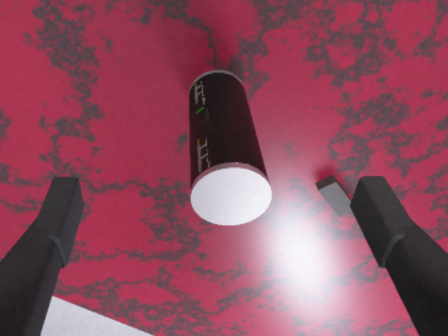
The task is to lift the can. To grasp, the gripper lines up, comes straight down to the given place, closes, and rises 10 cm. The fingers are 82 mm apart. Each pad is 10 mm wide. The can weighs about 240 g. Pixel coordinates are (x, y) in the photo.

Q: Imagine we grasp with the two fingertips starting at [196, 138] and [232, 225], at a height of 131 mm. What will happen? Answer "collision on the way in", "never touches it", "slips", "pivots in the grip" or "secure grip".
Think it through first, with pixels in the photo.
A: Way in: clear.
The fingers overlap it by 3 mm from their tips.
Width at the pads: 52 mm
Once gripped, the pads press on it head-on.
Weight: about 240 g
Center of mass: [222, 137], 7 mm horizontally from the middle of where it's gripped
The pads can hold that.
Answer: secure grip
